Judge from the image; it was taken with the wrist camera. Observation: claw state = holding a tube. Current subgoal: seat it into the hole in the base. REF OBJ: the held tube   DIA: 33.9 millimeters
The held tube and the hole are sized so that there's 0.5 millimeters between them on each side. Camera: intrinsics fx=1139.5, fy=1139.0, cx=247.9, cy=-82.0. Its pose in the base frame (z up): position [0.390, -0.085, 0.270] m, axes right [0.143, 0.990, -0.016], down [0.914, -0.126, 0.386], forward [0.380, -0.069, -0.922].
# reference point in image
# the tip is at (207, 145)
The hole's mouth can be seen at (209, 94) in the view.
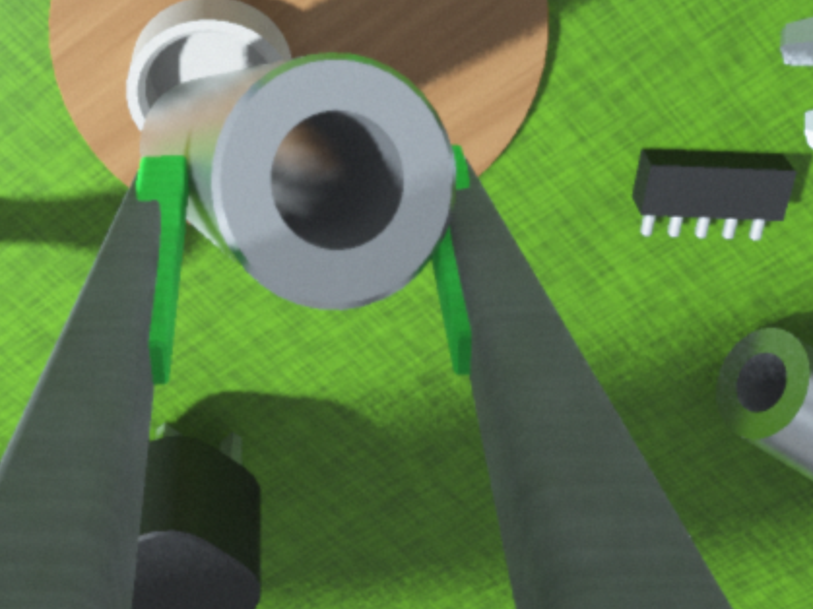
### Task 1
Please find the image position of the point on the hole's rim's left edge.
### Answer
(144, 88)
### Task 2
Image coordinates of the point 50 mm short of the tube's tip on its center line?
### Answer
(237, 153)
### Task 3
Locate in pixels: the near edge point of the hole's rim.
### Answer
(214, 36)
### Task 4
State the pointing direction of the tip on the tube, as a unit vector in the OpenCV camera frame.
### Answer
[-0.16, 0.16, 0.97]
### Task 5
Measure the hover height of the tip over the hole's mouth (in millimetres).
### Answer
17.8 mm
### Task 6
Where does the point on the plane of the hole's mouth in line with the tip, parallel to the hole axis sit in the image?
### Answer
(210, 107)
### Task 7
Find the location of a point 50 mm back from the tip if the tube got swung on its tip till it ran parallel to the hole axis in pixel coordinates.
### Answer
(195, 280)
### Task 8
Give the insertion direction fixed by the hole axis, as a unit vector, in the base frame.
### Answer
[0.00, 0.00, -1.00]
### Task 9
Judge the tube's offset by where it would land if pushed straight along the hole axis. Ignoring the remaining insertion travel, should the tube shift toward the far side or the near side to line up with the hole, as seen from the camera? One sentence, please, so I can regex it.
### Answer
It should shift toward the near side.
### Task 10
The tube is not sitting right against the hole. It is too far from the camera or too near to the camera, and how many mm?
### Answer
Too far from the camera, by 4.0 mm.
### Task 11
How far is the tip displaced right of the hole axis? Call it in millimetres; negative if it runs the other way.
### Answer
0.4
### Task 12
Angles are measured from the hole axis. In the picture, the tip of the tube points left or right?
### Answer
left
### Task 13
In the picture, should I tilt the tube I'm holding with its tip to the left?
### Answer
No
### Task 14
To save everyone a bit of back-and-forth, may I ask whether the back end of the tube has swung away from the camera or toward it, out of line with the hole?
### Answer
Toward
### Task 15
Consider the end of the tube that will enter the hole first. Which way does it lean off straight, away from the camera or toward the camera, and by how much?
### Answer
Away from the camera, 32.8°
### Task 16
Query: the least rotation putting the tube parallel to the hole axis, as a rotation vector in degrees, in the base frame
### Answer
[15, 30, 0]
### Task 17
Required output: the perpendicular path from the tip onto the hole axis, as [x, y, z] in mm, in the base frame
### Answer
[-4.0, 0.5, 0.0]
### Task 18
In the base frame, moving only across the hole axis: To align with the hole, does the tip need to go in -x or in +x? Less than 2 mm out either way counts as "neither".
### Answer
-x
